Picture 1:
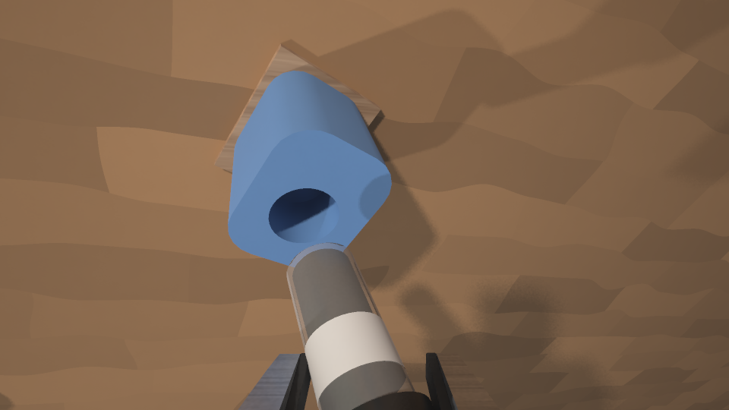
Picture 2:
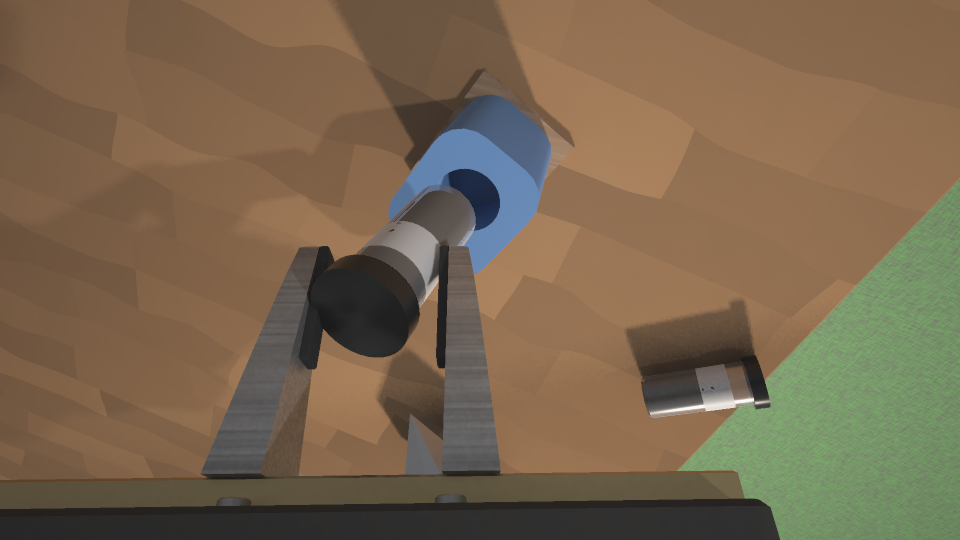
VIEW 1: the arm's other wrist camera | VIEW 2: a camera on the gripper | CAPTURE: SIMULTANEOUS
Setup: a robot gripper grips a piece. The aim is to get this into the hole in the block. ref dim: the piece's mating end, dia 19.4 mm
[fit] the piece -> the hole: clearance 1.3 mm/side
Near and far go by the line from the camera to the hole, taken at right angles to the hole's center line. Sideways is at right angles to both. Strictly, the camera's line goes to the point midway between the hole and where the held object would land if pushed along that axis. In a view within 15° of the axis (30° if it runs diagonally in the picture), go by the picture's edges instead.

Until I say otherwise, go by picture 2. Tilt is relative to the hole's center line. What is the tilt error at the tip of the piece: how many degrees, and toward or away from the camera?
4° toward the camera
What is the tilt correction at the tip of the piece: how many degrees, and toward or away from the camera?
4° away from the camera
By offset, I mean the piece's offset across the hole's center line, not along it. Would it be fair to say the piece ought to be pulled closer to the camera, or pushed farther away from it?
pushed
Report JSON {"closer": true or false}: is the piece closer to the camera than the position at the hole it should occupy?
{"closer": true}
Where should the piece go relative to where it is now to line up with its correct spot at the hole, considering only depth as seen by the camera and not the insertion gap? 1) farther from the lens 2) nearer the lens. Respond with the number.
1
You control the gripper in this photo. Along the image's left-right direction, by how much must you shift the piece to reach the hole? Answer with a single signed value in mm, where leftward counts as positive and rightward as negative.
-4 mm
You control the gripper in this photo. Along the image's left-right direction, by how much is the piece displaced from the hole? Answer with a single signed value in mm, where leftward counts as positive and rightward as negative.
+4 mm
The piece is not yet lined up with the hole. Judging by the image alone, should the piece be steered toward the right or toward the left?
Toward the right
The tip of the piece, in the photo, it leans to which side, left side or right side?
right
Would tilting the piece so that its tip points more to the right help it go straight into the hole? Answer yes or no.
no
